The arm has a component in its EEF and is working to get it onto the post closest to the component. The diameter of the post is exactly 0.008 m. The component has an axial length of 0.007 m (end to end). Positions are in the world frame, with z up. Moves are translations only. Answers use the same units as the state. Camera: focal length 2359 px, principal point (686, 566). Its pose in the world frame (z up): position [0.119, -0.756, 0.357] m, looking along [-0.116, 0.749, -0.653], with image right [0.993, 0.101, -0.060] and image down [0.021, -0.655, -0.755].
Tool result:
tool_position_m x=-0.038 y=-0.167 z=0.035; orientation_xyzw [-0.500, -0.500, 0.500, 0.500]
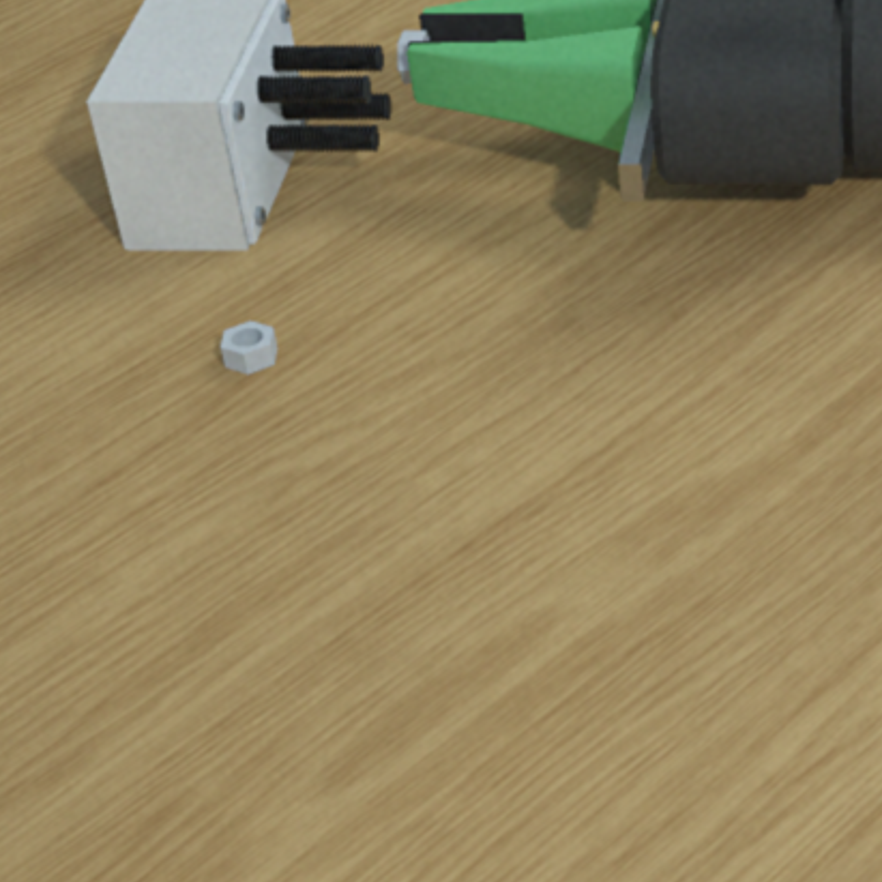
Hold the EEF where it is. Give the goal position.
x=-0.038 y=-0.167 z=0.035
